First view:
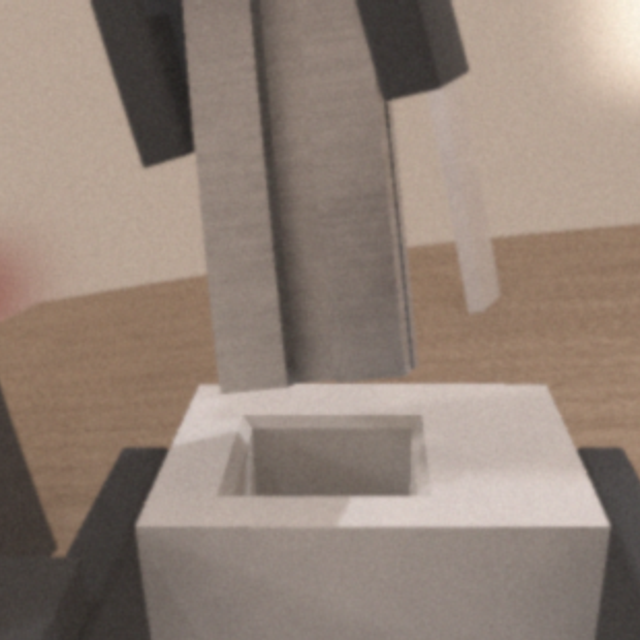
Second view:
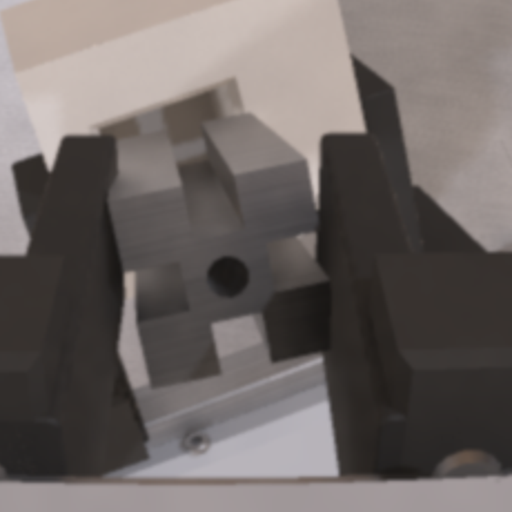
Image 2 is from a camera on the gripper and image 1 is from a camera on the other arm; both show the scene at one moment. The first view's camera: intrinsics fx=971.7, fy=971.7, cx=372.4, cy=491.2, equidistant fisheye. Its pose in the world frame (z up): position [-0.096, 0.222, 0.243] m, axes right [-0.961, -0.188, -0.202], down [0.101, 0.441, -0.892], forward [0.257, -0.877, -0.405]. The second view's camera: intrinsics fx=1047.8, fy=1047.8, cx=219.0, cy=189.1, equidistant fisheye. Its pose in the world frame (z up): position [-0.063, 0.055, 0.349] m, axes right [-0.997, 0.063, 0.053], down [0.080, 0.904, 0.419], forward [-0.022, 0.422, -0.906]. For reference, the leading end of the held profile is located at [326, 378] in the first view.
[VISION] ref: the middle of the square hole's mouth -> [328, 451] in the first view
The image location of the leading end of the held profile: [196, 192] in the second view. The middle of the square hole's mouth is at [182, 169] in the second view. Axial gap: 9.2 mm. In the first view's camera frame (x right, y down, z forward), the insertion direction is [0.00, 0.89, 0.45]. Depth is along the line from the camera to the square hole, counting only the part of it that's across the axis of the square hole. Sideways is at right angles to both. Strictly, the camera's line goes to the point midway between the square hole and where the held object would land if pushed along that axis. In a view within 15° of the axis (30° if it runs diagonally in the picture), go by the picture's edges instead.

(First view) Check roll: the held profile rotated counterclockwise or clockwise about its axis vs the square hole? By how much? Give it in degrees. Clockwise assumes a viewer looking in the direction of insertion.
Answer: 5.8° clockwise
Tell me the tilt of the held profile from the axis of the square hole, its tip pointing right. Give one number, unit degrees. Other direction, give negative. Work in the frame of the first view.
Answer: +4.8
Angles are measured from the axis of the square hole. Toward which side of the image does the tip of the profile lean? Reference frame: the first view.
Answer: Right
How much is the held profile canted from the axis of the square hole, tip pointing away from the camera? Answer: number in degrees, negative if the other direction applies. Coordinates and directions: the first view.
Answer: -16.7
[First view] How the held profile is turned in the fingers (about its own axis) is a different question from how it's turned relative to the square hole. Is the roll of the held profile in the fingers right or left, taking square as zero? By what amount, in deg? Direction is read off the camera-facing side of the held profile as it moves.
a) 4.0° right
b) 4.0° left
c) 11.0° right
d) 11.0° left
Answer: c
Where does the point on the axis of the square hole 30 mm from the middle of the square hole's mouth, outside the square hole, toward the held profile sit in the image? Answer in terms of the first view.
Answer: [323, 200]
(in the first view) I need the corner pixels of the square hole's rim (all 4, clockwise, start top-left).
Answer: [251, 418], [411, 418], [418, 490], [230, 490]
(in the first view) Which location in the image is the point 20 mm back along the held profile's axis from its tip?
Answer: [309, 206]
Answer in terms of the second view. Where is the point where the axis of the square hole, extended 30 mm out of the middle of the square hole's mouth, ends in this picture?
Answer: [235, 257]
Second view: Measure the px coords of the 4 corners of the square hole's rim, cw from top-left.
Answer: [99, 131], [229, 87], [260, 203], [138, 247]
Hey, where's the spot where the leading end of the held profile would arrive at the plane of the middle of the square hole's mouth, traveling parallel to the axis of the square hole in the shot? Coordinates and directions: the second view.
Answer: [182, 168]
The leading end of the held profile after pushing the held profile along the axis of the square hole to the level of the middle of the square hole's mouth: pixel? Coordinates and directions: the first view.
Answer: [328, 451]
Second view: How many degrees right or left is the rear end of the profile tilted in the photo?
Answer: 1.9° left.
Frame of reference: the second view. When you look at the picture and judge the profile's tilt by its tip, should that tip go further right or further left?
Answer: The tip should go further left.
